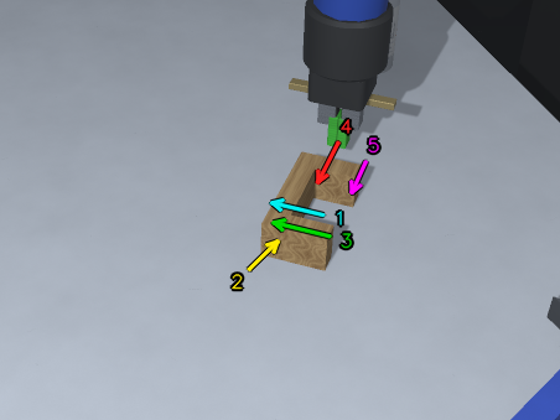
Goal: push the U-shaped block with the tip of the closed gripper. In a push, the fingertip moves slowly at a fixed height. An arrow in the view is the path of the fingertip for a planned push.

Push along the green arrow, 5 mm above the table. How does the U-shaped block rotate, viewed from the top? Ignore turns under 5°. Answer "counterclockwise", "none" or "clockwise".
clockwise
